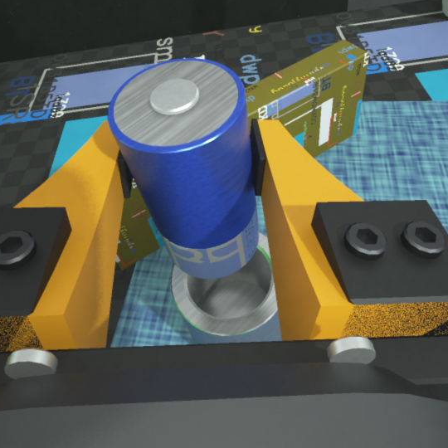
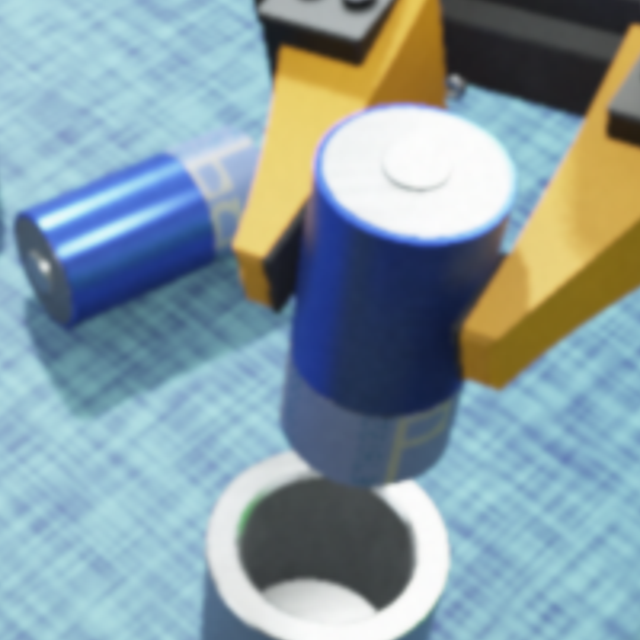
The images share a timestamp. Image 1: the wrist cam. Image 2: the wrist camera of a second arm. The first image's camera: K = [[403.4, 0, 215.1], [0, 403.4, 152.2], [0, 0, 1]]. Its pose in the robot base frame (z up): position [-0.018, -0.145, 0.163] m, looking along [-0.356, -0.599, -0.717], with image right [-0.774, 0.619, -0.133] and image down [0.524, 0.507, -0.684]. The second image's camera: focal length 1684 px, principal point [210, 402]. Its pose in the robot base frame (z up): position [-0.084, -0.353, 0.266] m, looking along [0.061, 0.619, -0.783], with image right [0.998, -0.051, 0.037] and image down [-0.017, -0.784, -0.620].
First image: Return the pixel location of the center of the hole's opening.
[228, 274]
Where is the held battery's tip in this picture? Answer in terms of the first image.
[212, 234]
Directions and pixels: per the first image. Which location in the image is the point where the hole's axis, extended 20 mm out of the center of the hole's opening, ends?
[220, 243]
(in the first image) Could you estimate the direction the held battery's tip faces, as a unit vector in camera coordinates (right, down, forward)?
[0.13, 0.65, 0.74]
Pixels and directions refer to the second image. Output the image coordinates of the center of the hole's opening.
[327, 544]
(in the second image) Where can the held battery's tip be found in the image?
[364, 421]
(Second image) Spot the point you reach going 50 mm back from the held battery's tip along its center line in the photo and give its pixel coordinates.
[415, 170]
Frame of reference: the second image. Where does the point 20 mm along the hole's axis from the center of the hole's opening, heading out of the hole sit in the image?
[339, 472]
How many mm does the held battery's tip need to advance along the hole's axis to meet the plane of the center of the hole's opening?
30.4 mm
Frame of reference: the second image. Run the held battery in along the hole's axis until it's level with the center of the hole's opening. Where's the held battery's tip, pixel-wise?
[344, 534]
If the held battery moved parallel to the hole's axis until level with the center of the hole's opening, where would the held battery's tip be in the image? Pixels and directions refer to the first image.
[225, 284]
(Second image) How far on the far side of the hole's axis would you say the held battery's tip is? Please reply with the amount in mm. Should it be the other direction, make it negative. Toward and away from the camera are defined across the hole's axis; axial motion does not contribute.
2.5
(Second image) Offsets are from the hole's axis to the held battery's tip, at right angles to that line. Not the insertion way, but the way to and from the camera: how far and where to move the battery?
2.5 mm closer to the camera
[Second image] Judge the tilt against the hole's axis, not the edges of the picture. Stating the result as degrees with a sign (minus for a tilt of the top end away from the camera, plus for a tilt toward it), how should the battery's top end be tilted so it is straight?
+2°
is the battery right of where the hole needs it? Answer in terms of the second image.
yes
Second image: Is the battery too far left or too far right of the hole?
right
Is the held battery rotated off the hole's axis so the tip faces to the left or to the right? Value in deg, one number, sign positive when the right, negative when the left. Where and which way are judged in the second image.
-1
